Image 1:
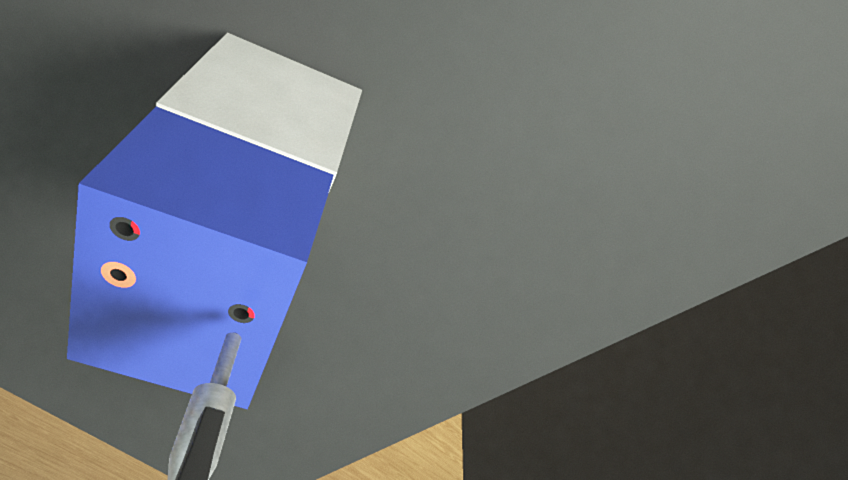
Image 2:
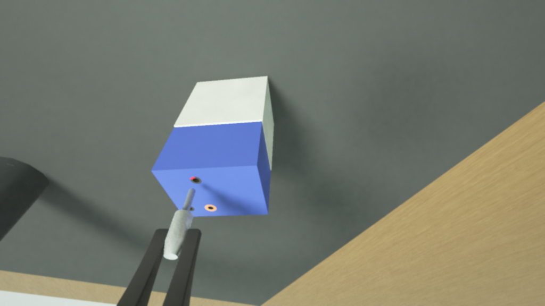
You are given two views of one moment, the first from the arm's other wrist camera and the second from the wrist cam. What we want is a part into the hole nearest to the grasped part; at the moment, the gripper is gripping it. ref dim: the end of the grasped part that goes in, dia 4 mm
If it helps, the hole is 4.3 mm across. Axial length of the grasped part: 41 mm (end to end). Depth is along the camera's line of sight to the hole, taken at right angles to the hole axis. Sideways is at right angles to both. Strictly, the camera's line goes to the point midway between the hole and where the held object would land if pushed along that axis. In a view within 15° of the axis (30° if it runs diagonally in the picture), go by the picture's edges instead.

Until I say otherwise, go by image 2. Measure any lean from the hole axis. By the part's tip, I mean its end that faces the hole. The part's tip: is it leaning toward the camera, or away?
away

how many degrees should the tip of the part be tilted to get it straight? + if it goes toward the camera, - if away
+4°

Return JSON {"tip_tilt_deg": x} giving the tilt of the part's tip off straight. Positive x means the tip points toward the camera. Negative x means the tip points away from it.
{"tip_tilt_deg": -4}
